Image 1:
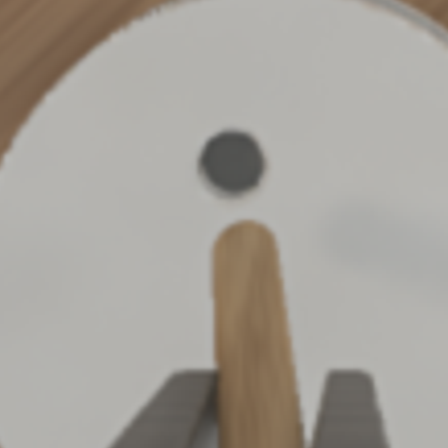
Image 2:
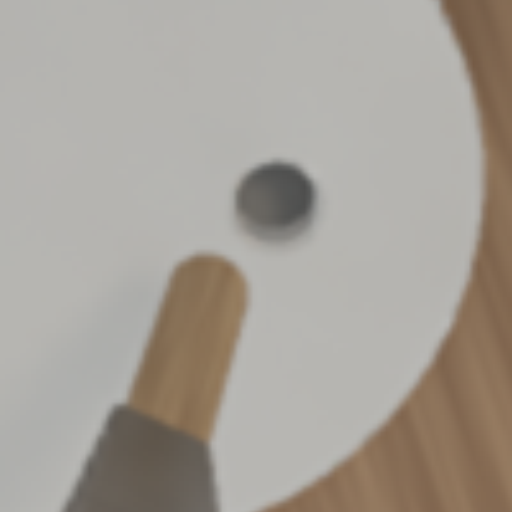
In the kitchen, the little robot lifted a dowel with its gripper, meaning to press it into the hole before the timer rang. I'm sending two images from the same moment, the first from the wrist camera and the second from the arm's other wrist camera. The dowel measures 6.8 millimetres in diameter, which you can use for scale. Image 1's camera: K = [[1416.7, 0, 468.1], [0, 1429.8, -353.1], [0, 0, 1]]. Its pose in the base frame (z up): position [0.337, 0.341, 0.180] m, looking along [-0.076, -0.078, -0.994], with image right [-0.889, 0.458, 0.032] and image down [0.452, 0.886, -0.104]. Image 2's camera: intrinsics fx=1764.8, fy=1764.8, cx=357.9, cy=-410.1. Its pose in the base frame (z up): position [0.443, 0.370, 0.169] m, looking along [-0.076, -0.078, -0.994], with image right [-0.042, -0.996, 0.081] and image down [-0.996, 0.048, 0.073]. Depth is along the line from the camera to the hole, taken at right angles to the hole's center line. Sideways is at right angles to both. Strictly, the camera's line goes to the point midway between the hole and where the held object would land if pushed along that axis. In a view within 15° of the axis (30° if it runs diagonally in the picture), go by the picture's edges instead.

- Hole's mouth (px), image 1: [230, 166]
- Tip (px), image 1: [245, 253]
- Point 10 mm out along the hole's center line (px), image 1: [217, 191]
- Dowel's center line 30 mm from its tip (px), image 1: [258, 411]
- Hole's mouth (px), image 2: [276, 205]
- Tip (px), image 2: [208, 291]
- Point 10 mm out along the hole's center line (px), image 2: [280, 255]
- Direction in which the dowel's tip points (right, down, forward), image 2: [0.09, -0.17, 0.98]
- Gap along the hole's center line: 14.0 mm
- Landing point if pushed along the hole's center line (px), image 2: [209, 219]
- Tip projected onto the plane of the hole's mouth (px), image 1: [260, 213]

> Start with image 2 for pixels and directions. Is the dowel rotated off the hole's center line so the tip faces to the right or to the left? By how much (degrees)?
Right, 10 degrees

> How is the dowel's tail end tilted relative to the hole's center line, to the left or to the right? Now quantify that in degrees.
Left, 10 degrees

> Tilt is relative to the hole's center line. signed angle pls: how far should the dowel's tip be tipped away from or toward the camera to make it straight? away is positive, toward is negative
+5°

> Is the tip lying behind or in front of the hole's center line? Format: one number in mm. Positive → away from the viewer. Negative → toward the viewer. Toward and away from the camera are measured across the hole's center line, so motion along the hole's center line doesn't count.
0.8
